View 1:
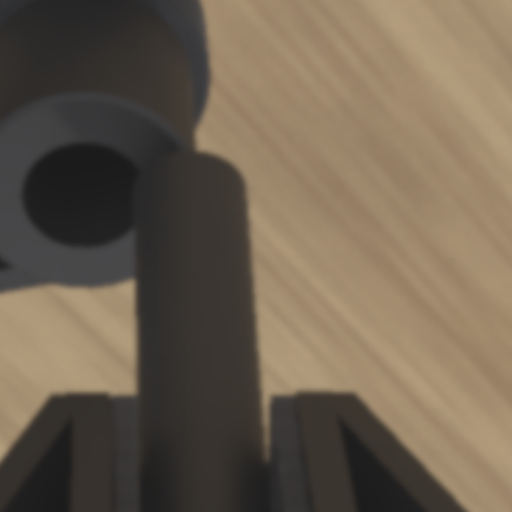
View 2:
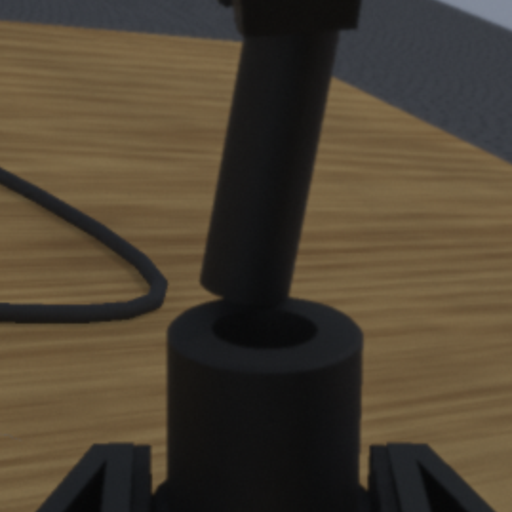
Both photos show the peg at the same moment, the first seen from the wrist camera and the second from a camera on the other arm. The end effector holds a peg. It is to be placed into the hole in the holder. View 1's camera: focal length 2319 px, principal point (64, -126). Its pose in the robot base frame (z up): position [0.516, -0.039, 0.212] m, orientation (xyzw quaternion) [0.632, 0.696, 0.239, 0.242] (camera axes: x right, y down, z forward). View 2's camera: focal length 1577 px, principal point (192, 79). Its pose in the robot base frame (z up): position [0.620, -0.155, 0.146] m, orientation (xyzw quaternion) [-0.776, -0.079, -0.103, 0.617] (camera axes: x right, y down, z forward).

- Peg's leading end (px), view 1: (190, 193)
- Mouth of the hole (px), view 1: (84, 195)
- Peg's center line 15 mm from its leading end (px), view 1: (197, 349)
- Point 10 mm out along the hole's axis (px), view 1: (83, 277)
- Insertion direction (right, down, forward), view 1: [0.01, -0.42, 0.91]
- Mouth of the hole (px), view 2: (264, 328)
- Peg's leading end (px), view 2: (244, 288)
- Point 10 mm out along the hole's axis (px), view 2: (266, 215)
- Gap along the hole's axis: 1 mm
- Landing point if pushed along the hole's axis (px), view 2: (244, 297)
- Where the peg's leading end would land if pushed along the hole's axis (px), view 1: (189, 186)

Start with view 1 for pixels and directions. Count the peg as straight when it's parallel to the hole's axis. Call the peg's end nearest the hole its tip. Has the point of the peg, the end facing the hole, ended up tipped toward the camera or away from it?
Toward the camera

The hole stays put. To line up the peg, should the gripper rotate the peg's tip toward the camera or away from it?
Rotate the tip 10° away from the camera.

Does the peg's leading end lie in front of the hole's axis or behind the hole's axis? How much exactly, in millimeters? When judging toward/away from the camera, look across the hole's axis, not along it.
In front, 1 mm

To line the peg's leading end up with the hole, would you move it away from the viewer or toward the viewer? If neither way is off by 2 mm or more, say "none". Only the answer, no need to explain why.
none

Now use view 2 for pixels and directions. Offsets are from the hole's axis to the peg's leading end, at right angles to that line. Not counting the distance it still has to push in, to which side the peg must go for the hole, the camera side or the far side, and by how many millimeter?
To the camera side, 7 mm.

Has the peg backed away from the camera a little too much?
Yes
